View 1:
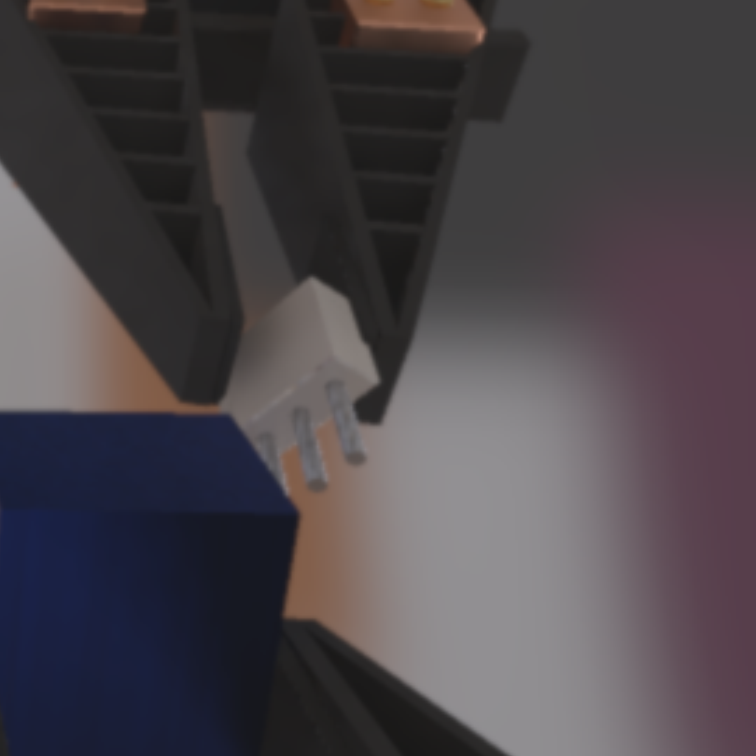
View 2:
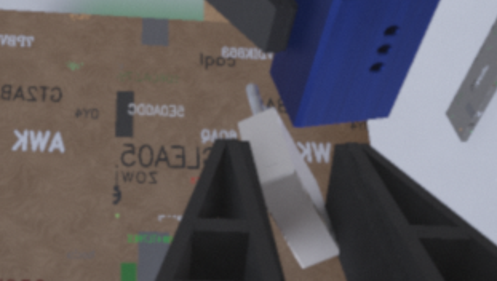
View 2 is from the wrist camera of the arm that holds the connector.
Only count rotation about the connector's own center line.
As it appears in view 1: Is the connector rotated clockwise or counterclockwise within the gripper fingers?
Clockwise
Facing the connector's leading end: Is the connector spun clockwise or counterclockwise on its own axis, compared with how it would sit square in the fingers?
Clockwise
